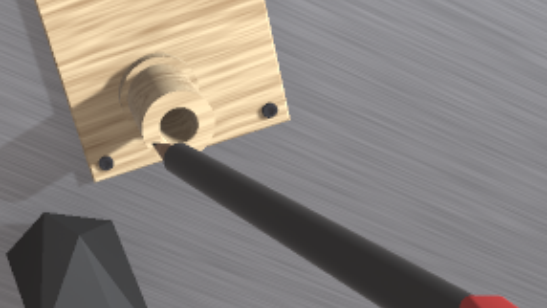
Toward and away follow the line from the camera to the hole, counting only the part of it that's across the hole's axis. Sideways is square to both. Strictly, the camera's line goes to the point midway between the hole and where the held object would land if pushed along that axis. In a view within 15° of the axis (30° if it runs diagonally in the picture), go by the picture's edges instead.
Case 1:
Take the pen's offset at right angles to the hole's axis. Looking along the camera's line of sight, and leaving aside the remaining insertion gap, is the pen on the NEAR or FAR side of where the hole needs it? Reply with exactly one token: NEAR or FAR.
NEAR

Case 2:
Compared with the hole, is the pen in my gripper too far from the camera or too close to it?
It's too close to the camera.

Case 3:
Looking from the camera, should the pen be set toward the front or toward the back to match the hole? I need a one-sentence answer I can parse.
It should be set toward the back.

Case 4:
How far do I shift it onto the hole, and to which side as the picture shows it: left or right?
7.4 mm to the right

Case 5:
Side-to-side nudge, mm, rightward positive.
7.4 mm

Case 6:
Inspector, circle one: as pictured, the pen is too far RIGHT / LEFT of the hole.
Left

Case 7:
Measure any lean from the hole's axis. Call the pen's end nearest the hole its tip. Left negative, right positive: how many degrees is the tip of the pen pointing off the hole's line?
-12°

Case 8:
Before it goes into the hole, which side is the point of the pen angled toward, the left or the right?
It's angled toward the left.
